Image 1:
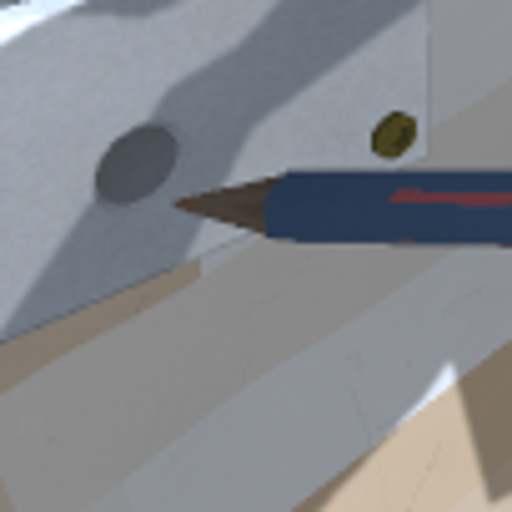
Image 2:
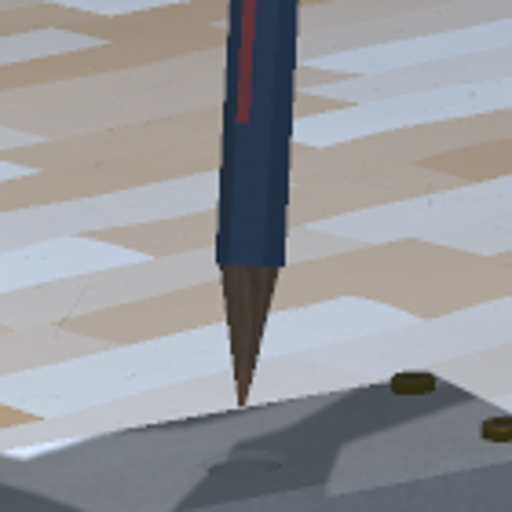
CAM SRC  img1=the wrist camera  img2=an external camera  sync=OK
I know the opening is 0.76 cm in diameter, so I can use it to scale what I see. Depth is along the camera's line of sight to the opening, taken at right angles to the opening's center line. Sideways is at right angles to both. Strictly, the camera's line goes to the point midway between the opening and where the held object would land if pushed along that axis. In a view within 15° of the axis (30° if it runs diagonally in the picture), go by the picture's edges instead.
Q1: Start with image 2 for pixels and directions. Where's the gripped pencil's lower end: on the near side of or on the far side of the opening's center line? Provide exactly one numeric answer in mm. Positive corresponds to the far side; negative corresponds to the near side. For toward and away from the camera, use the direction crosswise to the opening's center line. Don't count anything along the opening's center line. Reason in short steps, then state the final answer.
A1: Image 2: leading end at (242, 405), opening at (243, 462)
Image 1: leading end at (175, 203), opening at (142, 167)
Let g be the gap along the axis, d the offset away from image 2's camera, and s the offset to the right in image 2
s ≈ 0.1 mm
In image 2 it looks 5.8 mm out along the axis: 0.96 g + 0.29 d = 5.8
In image 1 it looks 1.4 mm across the axis (down is positive): -0.93 d - 0.37 s = 1.4
Solving: g = 6.5 mm, d = -1.5 mm
Answer: -1.5
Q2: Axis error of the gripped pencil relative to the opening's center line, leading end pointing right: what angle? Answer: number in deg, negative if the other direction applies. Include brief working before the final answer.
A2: Leading end at (242, 405)
30 mm back along its center line: (258, 114)
If it were straight, that would be at (227, 120)
The difference has a component of 30.9 px right
At about 10.01 px/mm, that's 30.9 / 10.01 = 3.1 mm
Its tail end leans asin(3.1 / 30) = 6° that way, so its leading end points left
Answer: -6
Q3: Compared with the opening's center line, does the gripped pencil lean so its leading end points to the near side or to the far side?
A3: Near side
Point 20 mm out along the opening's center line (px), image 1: (265, 230)
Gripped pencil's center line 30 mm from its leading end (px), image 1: (427, 207)
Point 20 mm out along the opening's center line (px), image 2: (234, 275)
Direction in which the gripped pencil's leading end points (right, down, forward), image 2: [-0.04, 1.00, -0.07]
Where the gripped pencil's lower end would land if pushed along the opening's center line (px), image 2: (245, 466)
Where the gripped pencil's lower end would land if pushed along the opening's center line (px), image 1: (136, 183)
